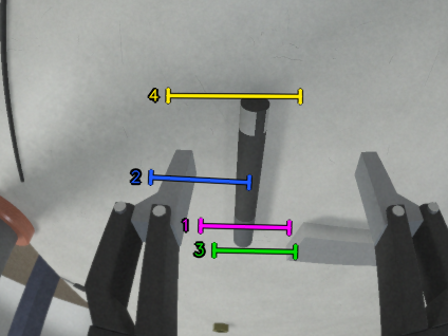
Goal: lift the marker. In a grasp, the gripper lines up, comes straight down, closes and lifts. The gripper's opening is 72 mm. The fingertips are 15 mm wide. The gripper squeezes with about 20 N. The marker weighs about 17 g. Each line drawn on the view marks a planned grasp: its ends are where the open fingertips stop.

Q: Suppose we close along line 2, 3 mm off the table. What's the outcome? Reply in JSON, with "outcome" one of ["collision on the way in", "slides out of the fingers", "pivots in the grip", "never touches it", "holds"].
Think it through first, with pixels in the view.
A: Open fingertips: (150, 177) and (249, 182)
Way in: a finger hits the marker at (248, 190).
Answer: {"outcome": "collision on the way in"}
